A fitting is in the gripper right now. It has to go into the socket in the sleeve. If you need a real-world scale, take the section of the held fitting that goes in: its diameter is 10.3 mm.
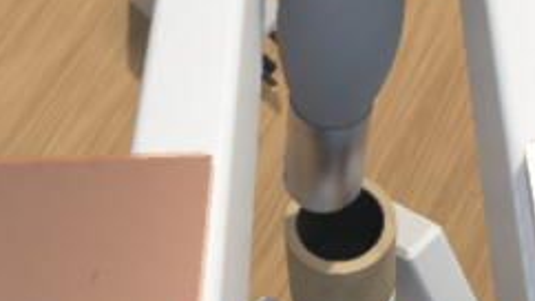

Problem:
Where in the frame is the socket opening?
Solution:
[340, 221]
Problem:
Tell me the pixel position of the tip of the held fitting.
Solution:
[322, 179]
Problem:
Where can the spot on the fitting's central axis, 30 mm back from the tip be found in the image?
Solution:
[340, 17]
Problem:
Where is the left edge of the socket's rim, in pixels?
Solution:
[297, 224]
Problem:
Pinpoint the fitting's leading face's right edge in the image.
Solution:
[360, 178]
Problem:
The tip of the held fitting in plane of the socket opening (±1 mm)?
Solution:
no
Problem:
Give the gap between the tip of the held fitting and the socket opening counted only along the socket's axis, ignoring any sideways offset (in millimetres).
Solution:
10.1 mm
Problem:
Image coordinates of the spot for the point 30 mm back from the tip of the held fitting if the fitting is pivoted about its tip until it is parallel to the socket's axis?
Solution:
[314, 18]
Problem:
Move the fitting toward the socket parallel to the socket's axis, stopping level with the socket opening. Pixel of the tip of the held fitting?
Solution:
[325, 223]
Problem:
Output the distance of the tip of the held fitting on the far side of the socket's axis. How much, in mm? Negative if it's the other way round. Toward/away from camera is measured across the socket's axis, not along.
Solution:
-0.2
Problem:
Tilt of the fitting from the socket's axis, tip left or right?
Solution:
left
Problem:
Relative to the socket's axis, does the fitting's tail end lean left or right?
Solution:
right
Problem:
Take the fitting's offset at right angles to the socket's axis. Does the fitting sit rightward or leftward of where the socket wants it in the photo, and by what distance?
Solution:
Leftward, 2.0 mm
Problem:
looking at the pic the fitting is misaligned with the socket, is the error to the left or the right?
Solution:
to the left
